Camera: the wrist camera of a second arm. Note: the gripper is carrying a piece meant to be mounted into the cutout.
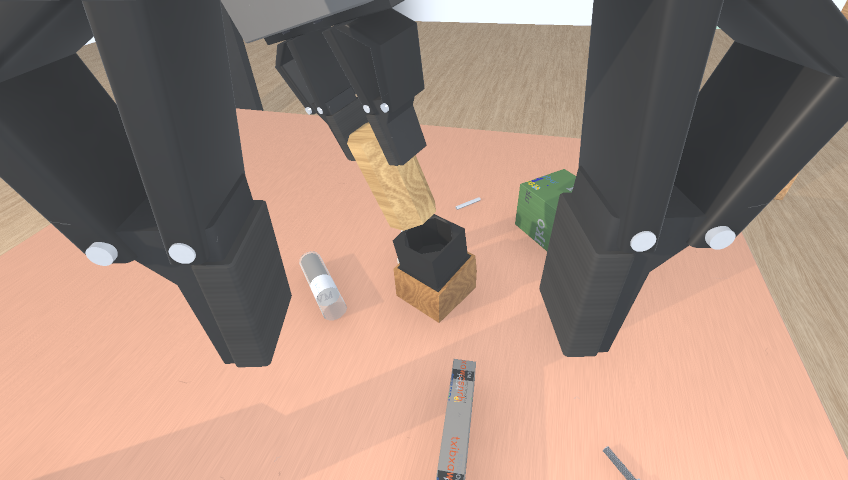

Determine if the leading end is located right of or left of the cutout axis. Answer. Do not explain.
left

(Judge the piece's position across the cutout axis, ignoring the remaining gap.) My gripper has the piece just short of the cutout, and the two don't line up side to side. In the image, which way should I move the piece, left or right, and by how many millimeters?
Right, 7.9 mm

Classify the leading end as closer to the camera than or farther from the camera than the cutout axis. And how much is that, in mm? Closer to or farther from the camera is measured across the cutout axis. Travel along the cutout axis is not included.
7.5 mm closer

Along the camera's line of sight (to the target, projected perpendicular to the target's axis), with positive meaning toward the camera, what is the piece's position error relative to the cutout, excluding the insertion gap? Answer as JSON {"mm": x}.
{"mm": 7.5}

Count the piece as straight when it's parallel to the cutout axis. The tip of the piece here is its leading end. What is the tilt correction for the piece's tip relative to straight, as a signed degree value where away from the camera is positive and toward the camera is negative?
+12°
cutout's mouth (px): (428, 234)
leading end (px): (412, 213)
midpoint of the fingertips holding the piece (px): (384, 152)
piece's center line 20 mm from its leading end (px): (401, 190)
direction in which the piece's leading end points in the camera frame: [0.36, 0.75, 0.56]
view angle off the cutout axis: 44 degrees
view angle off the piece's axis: 60 degrees
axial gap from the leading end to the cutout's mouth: 31.7 mm
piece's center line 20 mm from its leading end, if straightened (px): (407, 192)
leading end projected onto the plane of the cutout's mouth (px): (419, 243)
